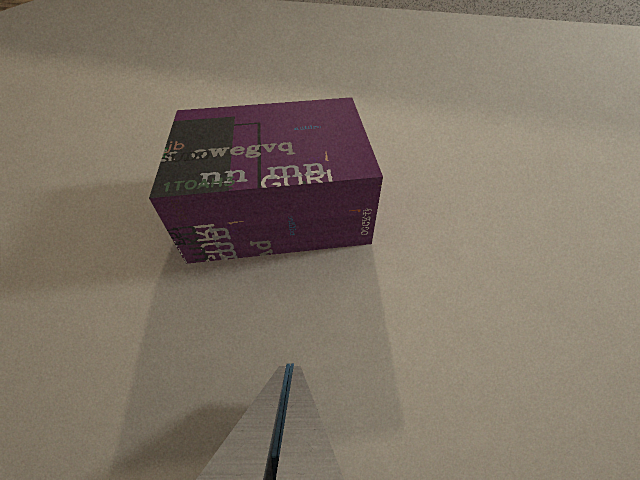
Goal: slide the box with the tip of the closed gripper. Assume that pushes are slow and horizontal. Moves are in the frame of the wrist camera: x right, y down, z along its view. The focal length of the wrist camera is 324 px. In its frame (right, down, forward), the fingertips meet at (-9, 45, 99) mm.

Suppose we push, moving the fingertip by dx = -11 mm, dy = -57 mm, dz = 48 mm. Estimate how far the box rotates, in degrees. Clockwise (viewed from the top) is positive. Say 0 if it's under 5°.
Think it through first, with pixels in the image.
The push goes from (291, 386) to (277, 213).
In the image, it goes mostly up.
The center of mass is at (273, 176). Projected to the push's height, it's at (276, 195).
The push's line passes through the center of mass.
Pushing up, through the center of mass, slides it with almost no turn.
Answer: 0
